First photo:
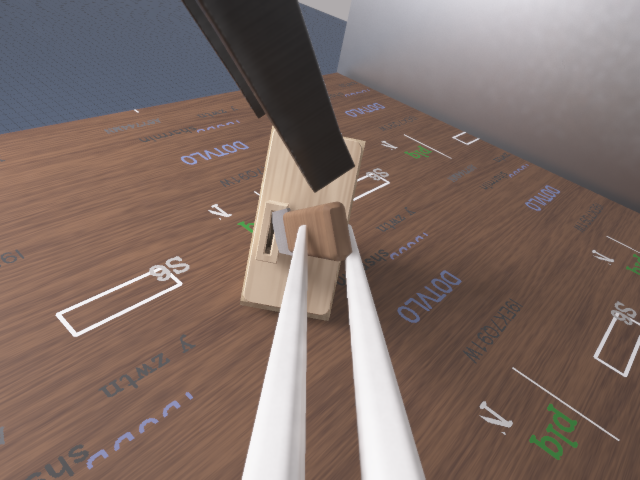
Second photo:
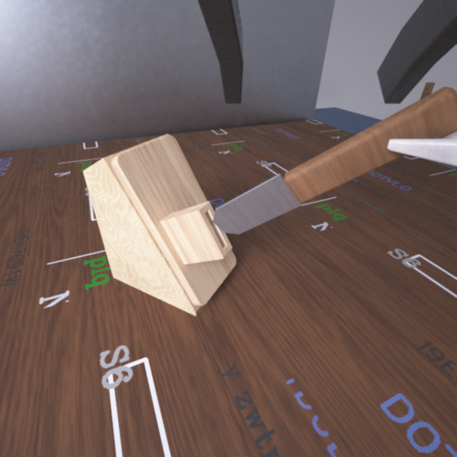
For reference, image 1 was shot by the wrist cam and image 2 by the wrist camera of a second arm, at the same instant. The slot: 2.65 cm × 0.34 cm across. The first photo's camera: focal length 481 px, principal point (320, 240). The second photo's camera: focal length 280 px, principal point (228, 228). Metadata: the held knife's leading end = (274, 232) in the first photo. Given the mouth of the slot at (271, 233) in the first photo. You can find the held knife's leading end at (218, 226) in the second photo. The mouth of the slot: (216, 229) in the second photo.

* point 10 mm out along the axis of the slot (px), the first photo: (269, 234)
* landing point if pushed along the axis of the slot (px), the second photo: (217, 226)
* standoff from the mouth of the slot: 0.6 mm

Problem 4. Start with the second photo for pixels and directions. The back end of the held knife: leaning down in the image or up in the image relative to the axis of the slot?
up

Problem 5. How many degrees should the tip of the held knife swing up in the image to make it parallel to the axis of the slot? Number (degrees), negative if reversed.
12
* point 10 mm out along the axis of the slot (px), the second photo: (228, 227)

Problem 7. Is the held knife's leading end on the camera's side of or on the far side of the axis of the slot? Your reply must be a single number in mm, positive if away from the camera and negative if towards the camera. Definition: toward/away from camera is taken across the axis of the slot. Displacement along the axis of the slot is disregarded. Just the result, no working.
1.8
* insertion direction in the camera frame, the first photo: [-0.04, -0.11, 0.99]

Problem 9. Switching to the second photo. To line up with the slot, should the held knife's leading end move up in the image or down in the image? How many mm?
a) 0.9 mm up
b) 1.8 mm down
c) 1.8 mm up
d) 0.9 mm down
b

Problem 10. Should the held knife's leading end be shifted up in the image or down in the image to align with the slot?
down
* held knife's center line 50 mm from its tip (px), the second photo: (285, 192)

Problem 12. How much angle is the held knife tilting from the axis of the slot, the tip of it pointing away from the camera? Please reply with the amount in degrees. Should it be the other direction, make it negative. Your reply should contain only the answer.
-8

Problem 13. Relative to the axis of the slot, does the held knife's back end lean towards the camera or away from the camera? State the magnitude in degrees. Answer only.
away, 8°

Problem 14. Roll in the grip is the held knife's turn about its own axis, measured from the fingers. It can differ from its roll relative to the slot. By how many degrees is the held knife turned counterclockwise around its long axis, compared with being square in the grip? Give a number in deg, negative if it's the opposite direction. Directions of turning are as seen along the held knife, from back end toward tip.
8
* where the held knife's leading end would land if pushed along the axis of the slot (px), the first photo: (275, 232)
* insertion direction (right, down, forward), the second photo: [-0.78, 0.18, 0.60]
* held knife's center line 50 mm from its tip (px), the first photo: (291, 232)

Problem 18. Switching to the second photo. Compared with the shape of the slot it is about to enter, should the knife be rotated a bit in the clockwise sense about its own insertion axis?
Yes

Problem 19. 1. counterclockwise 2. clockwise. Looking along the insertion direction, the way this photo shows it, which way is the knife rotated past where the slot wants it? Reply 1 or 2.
1
